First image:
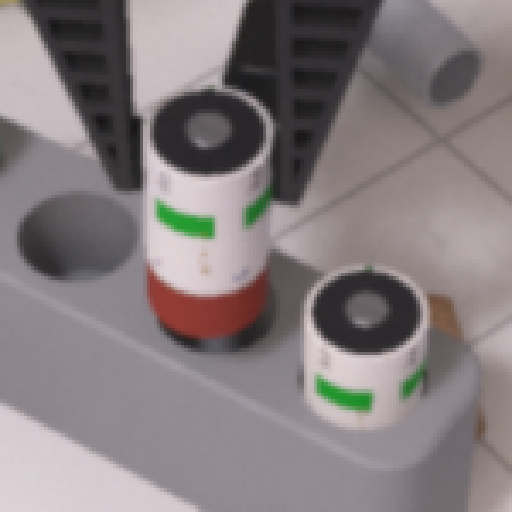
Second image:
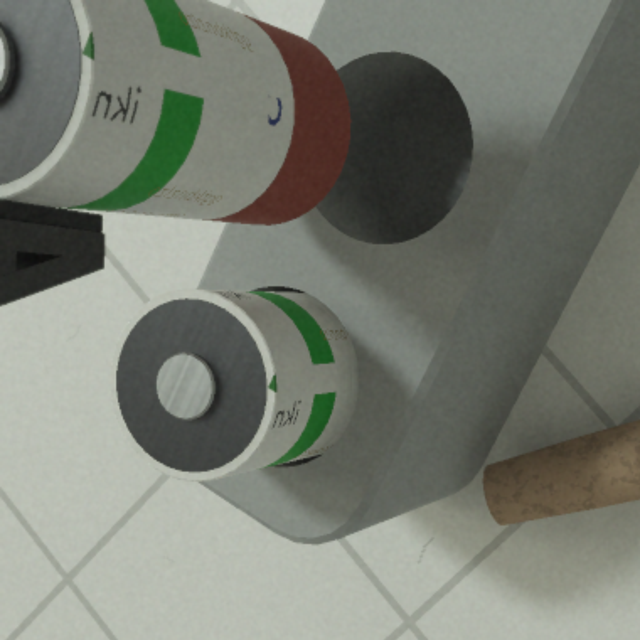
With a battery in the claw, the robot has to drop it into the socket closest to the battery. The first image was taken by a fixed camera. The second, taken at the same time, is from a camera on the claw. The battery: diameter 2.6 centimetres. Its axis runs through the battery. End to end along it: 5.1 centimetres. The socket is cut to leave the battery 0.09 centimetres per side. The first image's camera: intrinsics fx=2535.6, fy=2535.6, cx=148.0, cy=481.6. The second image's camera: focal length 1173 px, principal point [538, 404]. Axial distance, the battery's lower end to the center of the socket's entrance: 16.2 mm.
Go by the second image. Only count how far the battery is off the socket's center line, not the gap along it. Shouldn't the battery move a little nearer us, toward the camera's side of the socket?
Yes
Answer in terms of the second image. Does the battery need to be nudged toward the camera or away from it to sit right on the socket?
Toward it
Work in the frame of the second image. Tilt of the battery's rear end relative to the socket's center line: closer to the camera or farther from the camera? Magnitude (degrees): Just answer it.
1° farther
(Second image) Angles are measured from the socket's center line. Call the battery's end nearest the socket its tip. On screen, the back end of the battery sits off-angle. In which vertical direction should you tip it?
Up
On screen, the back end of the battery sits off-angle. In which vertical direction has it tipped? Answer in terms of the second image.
Down
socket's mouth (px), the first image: [216, 306]
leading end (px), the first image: [207, 291]
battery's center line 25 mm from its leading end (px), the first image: [207, 214]
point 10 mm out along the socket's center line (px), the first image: [216, 276]
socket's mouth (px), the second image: [384, 148]
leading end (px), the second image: [266, 128]
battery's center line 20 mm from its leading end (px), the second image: [174, 107]
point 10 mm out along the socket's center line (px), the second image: [352, 139]
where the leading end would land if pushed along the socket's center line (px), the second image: [323, 144]
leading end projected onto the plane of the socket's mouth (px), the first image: [208, 339]
